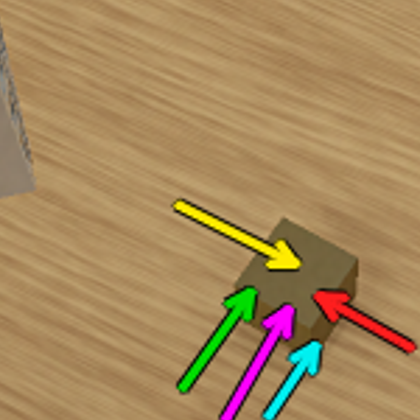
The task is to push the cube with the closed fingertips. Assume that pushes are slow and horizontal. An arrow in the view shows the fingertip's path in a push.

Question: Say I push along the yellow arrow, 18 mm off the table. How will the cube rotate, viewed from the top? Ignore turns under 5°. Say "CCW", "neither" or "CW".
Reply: CW
